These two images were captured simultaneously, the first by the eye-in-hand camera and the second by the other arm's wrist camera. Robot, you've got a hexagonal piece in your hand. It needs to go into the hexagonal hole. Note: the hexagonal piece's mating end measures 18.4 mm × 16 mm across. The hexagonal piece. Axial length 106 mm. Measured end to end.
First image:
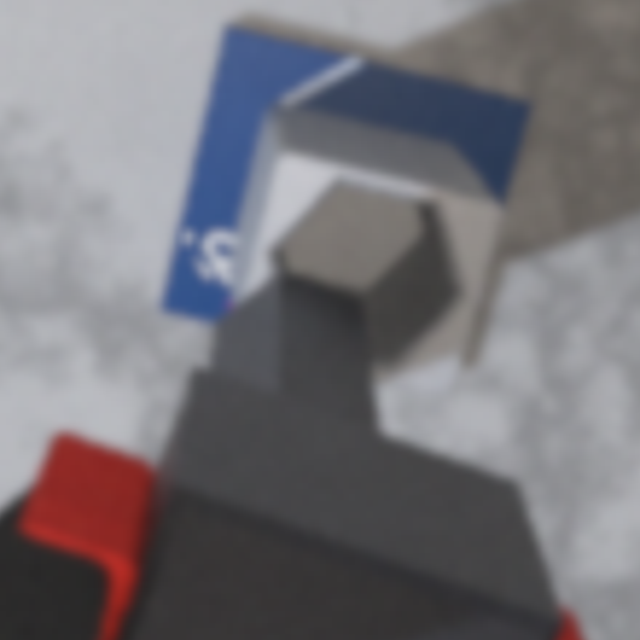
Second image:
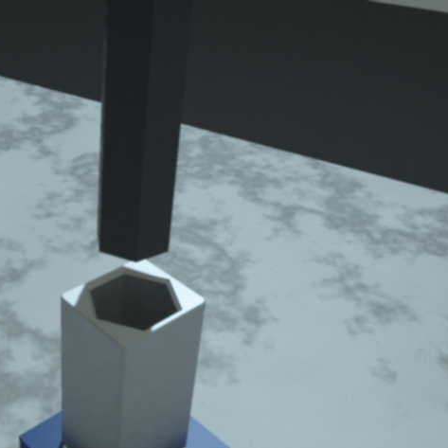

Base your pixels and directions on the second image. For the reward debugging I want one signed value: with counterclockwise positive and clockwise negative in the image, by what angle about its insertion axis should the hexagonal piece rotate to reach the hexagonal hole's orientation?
7°
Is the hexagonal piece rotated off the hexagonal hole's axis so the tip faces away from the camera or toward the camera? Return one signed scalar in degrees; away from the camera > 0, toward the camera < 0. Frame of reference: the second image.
-2
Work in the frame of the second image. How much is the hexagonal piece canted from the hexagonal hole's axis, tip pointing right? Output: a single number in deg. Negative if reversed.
0
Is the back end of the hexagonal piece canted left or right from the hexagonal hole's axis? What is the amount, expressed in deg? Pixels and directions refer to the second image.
0°
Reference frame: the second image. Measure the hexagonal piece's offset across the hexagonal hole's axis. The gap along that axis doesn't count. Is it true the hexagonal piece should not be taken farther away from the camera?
Yes
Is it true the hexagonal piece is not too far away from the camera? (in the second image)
No
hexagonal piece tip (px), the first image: (295, 351)
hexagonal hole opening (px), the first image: (367, 276)
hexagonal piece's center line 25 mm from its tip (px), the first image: (295, 410)
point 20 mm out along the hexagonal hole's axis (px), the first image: (380, 313)
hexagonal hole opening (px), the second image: (133, 297)
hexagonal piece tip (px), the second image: (131, 241)
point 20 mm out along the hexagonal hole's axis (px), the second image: (138, 222)
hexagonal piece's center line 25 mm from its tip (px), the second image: (138, 142)
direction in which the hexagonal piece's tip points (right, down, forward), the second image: [-0.03, 0.87, 0.50]
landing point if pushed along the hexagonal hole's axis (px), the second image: (130, 270)
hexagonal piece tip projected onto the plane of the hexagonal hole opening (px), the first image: (292, 334)
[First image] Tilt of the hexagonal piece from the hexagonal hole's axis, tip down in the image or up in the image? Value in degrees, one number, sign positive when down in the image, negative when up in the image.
-1
